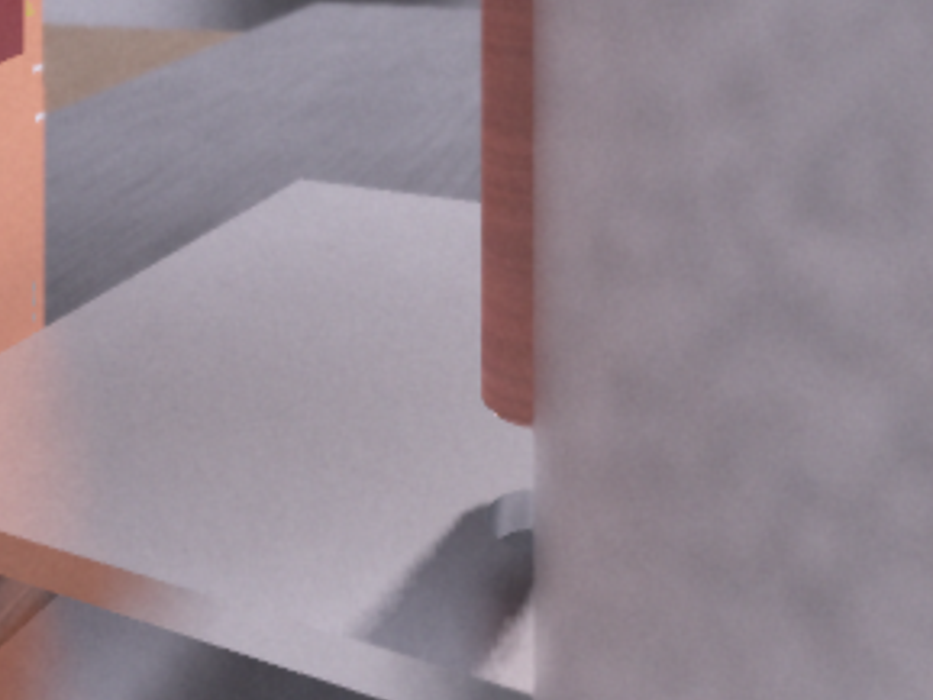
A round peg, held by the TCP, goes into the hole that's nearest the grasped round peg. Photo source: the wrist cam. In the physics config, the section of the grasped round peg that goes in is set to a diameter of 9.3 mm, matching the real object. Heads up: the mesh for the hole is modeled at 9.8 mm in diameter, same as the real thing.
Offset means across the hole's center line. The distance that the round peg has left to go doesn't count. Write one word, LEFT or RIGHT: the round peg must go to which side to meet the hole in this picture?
RIGHT

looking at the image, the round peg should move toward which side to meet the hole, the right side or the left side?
the right side

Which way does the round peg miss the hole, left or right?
left

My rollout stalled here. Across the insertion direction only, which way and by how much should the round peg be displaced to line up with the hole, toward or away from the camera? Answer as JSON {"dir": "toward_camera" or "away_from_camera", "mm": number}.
{"dir": "toward_camera", "mm": 2.7}

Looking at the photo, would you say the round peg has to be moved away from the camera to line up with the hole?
No
